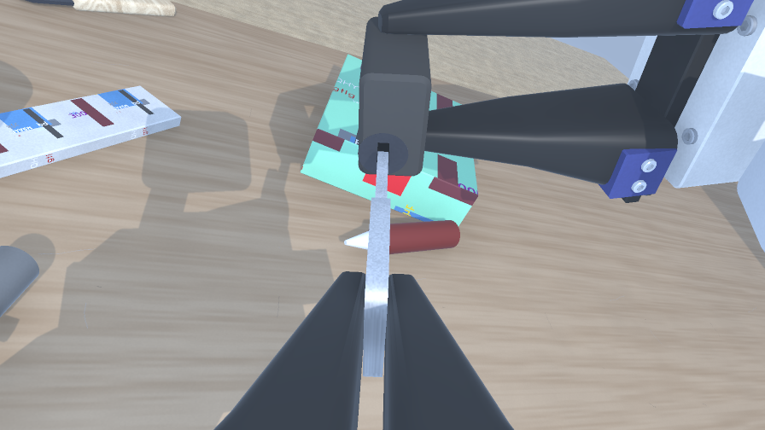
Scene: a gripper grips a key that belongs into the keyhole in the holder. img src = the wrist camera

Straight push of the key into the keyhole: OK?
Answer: Yes. It's lined up and straight, so push it straight in.
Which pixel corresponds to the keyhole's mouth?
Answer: (383, 154)
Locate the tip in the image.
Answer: (383, 154)
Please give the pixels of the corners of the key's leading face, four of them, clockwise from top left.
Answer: (378, 151), (388, 151), (388, 158), (377, 157)
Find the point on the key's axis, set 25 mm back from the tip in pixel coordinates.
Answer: (379, 225)
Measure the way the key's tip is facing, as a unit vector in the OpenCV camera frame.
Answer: [0.03, -0.67, 0.74]
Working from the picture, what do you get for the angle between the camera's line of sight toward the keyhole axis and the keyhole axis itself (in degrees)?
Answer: 36 degrees
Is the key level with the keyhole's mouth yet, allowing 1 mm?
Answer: Yes
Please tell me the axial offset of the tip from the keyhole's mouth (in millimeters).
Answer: 0.1 mm
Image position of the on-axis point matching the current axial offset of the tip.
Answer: (383, 154)
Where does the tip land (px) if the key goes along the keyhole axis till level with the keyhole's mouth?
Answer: (383, 154)
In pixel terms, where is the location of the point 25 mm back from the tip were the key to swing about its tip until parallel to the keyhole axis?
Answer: (379, 225)
